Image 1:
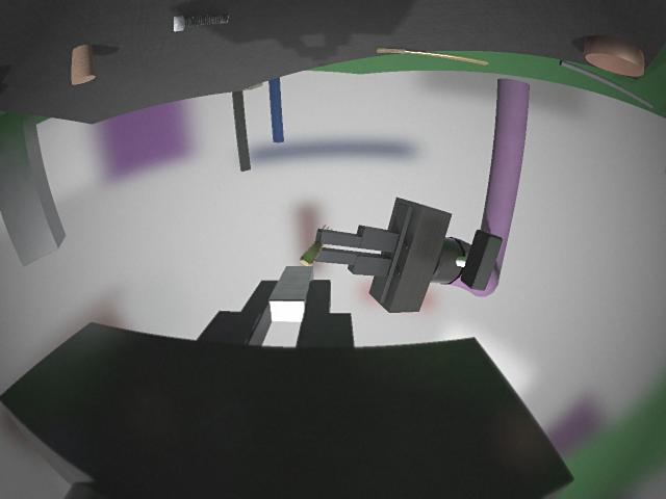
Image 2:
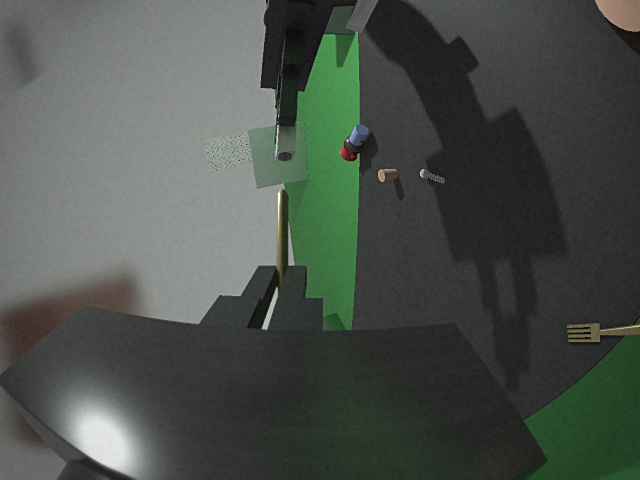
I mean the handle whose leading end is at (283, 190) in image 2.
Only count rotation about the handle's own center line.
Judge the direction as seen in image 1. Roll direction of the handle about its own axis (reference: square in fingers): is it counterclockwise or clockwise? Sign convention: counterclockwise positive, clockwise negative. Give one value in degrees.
-19
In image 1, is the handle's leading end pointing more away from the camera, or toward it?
toward
